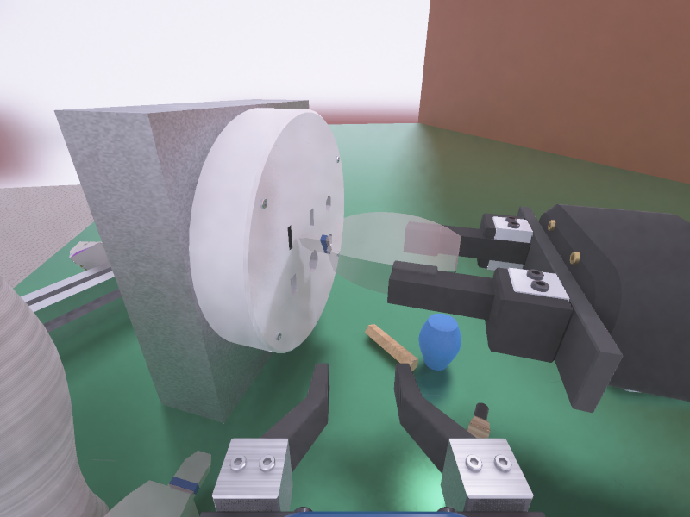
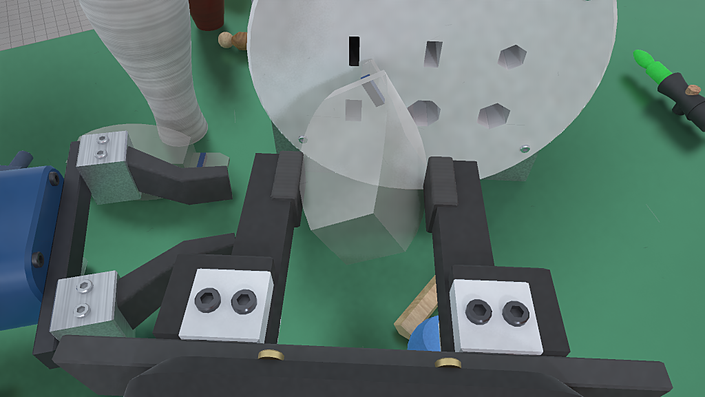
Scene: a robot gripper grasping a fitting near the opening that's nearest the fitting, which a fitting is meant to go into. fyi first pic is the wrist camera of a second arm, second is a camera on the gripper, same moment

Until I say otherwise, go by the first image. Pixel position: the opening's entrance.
(290, 237)
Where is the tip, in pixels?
(301, 240)
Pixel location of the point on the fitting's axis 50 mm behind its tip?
(393, 255)
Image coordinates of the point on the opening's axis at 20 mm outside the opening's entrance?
(327, 242)
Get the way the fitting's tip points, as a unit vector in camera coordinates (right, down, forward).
[-0.95, -0.16, 0.28]
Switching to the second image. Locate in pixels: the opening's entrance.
(354, 51)
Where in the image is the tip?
(375, 66)
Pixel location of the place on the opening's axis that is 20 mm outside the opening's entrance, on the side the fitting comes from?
(351, 85)
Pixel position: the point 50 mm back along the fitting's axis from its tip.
(366, 162)
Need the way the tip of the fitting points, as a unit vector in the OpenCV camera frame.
[0.09, -0.78, 0.62]
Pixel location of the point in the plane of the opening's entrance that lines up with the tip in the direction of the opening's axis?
(375, 63)
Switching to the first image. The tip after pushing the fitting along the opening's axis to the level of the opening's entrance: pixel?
(297, 240)
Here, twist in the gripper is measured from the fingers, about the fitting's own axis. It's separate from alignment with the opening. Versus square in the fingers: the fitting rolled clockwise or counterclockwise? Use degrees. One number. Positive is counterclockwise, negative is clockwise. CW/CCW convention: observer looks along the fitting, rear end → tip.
30
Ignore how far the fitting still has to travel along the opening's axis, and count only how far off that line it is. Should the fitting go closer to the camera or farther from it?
Closer
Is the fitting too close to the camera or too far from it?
Too far
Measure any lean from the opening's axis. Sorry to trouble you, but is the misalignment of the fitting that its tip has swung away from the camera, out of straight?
Yes
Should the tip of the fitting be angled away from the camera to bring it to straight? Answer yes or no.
no
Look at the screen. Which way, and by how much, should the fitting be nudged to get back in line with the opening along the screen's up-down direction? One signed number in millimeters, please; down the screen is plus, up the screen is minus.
-0.7 mm
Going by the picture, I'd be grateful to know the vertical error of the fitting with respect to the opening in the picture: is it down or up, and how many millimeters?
Down, 0.7 mm
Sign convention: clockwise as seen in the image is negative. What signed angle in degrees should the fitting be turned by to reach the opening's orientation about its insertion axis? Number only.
-30
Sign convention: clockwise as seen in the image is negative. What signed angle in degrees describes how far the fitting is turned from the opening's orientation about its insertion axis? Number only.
30
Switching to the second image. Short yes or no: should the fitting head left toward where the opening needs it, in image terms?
Yes
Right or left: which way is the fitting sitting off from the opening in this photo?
right
